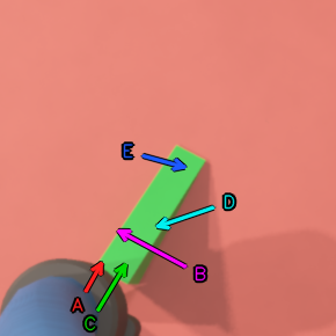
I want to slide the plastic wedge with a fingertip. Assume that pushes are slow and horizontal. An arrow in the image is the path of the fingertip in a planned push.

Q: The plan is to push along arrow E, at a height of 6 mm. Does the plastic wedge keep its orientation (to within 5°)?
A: No
